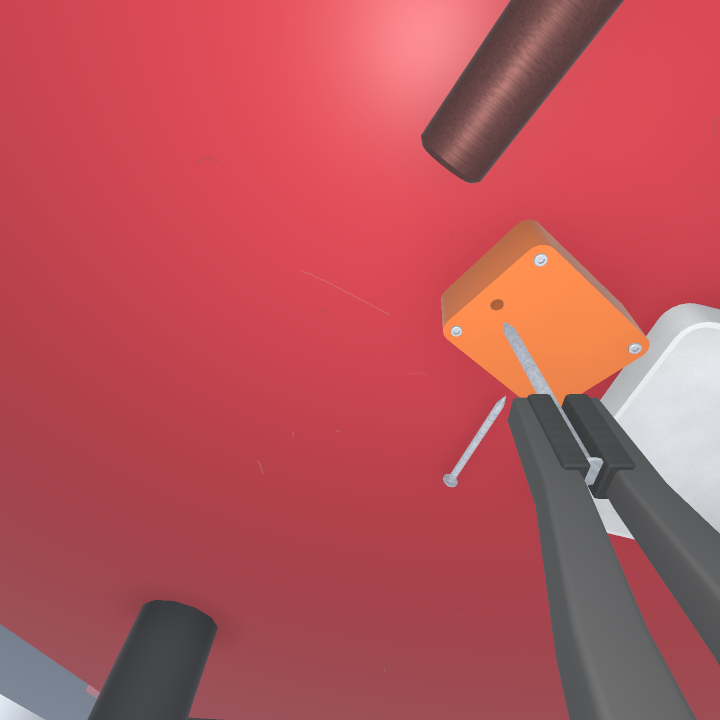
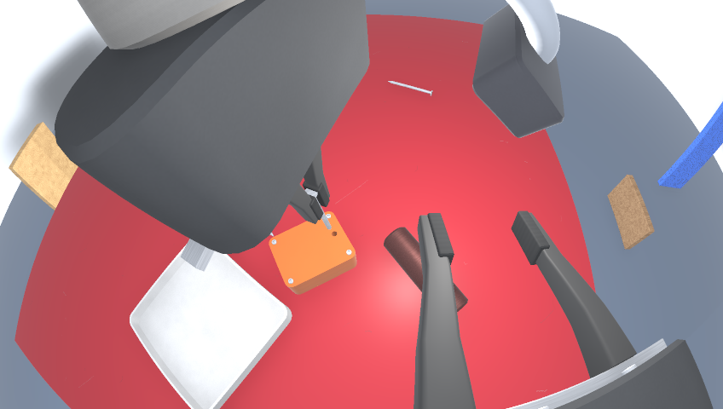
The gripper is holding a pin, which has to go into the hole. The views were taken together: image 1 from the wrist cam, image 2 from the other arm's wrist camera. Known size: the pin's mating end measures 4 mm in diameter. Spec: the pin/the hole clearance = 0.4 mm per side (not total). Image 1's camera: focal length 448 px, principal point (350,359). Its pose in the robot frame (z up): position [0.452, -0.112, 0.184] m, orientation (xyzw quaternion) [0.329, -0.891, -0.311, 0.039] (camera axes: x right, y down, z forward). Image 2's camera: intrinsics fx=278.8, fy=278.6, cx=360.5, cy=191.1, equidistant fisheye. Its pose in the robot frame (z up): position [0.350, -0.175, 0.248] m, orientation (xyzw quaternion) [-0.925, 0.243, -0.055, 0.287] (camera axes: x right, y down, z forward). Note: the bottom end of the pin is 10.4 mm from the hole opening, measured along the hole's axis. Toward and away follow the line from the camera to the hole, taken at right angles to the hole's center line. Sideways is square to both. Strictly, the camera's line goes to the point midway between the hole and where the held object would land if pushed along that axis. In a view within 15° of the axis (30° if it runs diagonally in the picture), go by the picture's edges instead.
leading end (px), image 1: (505,322)
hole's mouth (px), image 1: (497,305)
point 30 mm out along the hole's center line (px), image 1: (508,349)
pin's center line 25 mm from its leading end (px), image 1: (527,362)
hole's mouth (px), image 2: (334,233)
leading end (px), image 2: (330,229)
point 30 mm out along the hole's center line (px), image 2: (329,217)
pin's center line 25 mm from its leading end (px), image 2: (324,219)
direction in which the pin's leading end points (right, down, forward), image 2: [0.07, 0.44, 0.89]
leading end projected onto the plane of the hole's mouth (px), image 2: (332,234)
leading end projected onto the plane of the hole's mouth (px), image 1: (501,308)
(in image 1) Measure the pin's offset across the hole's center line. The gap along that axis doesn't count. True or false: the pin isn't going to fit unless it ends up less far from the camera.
True
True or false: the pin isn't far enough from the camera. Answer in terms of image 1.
False
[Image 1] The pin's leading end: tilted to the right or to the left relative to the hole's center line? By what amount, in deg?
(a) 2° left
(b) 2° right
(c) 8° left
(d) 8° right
c
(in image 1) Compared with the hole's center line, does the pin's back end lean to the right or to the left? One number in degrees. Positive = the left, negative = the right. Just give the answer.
-8
